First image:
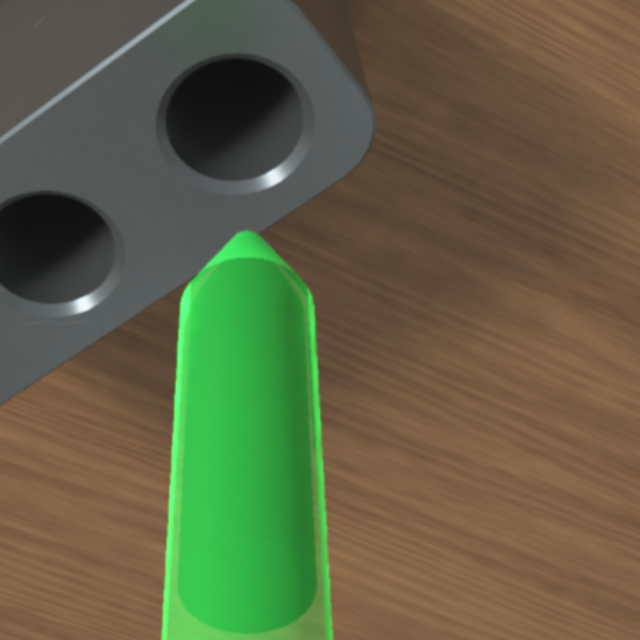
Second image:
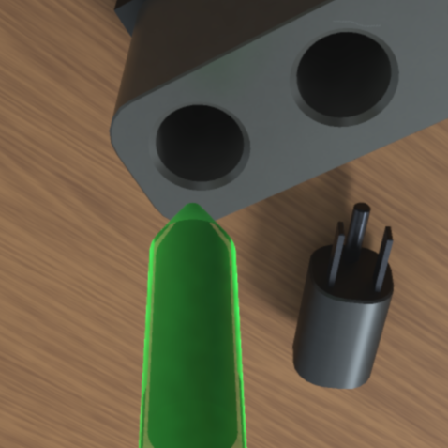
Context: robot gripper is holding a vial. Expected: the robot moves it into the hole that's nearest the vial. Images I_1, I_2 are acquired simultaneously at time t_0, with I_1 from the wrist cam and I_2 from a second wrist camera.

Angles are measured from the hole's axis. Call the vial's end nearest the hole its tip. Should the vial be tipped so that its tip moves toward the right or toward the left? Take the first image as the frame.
Its tip should move toward the left.
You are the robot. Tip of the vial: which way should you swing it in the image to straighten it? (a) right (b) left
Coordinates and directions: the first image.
b
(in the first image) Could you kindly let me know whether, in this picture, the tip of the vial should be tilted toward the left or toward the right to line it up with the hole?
The tip should be tilted toward the left.
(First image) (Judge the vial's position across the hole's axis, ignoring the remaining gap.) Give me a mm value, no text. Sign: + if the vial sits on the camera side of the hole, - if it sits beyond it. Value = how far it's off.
-2
